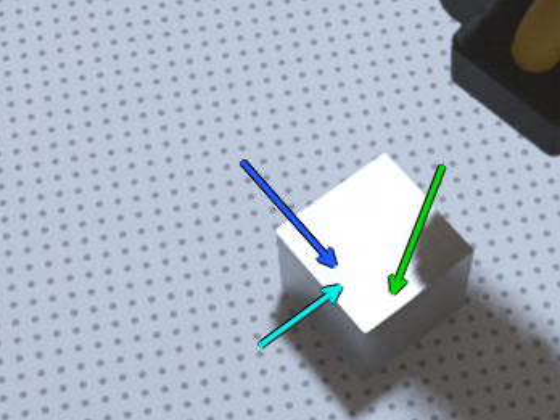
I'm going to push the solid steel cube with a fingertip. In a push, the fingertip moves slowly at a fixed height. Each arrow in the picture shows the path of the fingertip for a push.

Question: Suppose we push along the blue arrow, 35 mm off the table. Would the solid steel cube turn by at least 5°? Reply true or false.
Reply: true
